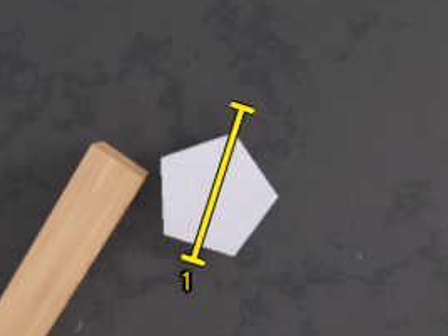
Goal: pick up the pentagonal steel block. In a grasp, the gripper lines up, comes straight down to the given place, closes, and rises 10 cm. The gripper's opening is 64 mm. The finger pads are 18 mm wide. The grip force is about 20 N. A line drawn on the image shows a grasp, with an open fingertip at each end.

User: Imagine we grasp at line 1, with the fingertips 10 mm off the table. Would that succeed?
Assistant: Yes
